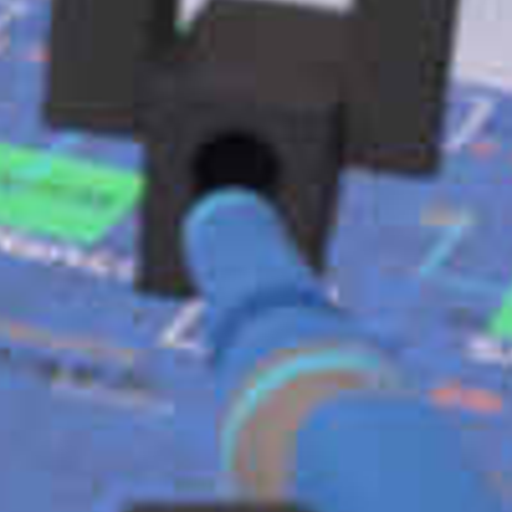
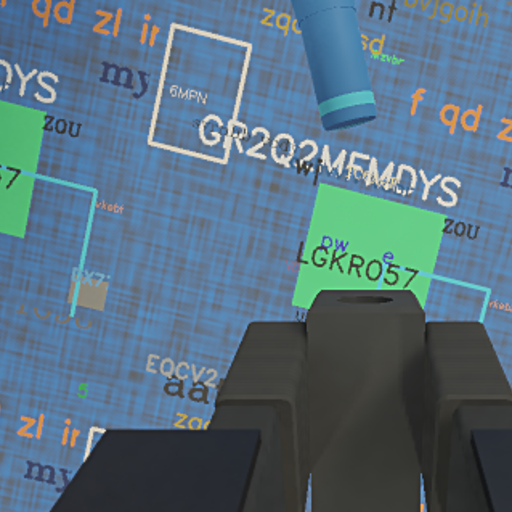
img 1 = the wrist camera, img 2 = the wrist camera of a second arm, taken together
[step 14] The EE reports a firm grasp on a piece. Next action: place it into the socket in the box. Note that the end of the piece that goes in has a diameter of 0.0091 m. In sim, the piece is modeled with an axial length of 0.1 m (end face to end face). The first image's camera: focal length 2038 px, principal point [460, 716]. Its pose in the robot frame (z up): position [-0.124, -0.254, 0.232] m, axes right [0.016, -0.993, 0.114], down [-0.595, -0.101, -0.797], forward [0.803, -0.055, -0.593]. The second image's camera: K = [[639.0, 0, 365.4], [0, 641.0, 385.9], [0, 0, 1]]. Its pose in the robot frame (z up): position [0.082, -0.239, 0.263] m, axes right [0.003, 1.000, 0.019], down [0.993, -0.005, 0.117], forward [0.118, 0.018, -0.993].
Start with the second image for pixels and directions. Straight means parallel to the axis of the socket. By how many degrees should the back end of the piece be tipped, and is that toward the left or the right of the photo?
13°, toward the right.

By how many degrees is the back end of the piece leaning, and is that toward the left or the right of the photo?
13°, toward the left.

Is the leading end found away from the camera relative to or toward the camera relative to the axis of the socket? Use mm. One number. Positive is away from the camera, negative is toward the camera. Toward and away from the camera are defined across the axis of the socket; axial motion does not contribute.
-1.2

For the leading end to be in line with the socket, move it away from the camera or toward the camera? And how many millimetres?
away, 1.2 mm

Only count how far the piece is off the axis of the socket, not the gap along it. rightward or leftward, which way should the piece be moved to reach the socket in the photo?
rightward

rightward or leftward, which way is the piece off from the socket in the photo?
leftward
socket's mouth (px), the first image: [236, 177]
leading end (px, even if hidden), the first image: [232, 238]
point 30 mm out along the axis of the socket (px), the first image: [204, 251]
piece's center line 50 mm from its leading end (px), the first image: [323, 445]
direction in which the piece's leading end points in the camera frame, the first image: [-0.22, -0.49, 0.84]
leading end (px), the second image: [350, 123]
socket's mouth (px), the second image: [364, 299]
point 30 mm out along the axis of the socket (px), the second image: [364, 116]
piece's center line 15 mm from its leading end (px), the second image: [328, 23]
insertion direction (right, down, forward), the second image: [0.00, 0.96, 0.28]
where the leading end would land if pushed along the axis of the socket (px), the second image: [351, 300]
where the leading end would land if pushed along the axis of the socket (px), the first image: [259, 168]
